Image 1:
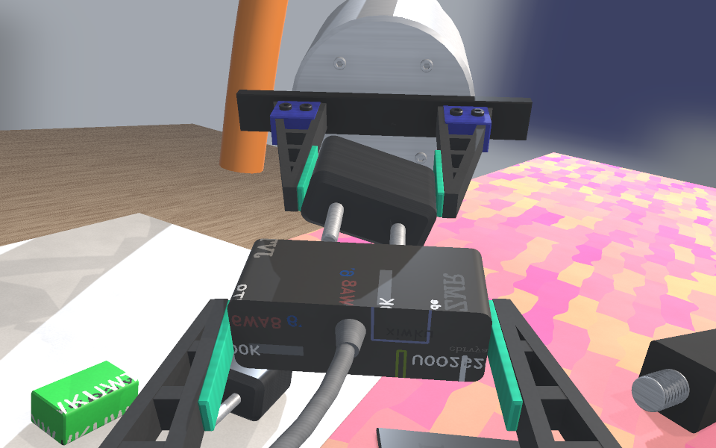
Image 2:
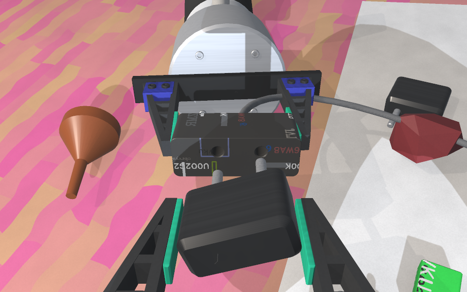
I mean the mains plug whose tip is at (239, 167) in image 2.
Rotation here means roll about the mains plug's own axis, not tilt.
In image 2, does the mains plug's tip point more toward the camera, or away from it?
Away
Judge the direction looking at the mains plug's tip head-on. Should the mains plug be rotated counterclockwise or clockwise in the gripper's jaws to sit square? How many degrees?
Counterclockwise, 18 deg
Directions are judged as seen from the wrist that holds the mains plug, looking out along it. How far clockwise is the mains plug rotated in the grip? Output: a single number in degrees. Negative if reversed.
-18
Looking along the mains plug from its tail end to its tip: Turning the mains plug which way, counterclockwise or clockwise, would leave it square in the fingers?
Clockwise
